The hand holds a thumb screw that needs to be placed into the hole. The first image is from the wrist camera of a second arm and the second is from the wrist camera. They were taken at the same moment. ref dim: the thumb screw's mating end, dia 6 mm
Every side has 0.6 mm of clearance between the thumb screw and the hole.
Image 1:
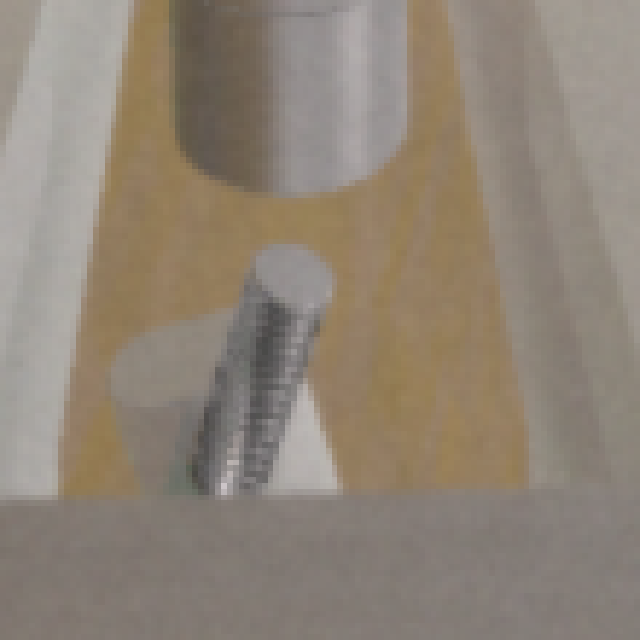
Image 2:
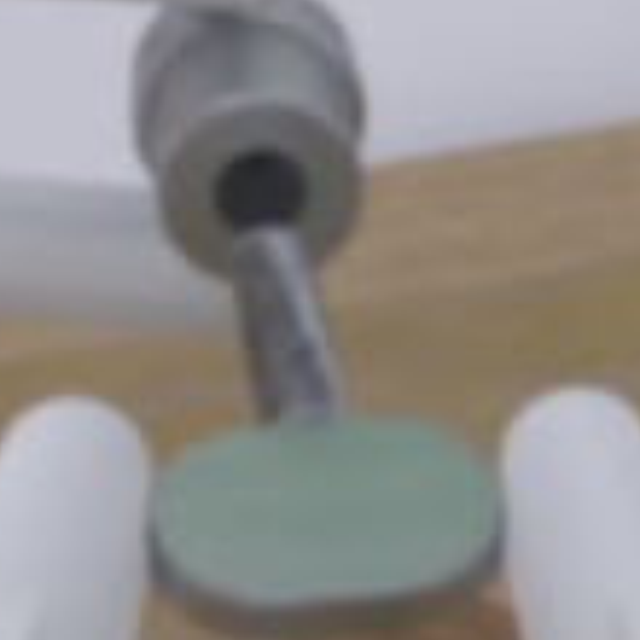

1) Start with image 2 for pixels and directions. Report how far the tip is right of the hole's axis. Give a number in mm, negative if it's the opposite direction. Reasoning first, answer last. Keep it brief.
Tip at (269, 259), hole at (260, 193)
Gap along the axis ≈ 12.1 mm
Pushed straight in, it lands at (259, 192)
Its miss has a component of 0.7 px left
Scale that way ≈ 13.59 px/mm
Offset = 0.7 / 13.59 = 0.1 mm
So: -0.1

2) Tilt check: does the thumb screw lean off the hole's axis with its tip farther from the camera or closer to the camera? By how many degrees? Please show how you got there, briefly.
Tip at (269, 259)
30 mm back along its center line: (335, 563)
If it were straight, that would be at (300, 463)
The difference has a component of 113.3 px farther from the camera
At about 14.59 px/mm, that's 113.3 / 14.59 = 7.8 mm
Its back end leans asin(7.8 / 30) = 15° that way, so its tip points closer to the camera
So: 15° closer

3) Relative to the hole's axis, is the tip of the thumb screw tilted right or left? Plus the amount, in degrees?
2° left

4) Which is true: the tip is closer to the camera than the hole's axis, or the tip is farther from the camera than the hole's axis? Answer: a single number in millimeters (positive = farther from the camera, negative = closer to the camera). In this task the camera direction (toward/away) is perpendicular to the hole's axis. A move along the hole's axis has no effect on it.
-0.1
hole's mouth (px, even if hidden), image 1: (289, 124)
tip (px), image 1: (293, 273)
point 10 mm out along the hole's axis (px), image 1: (291, 247)
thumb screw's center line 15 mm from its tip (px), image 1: (240, 431)
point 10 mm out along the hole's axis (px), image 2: (268, 248)
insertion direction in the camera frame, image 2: [-0.12, -0.29, 0.95]
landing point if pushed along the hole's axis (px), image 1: (291, 125)
